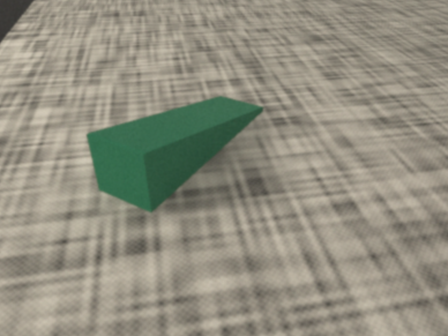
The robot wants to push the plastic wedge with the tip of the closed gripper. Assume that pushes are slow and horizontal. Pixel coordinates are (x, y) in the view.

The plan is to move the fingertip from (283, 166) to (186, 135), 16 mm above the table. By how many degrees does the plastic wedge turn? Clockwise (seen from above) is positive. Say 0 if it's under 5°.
0
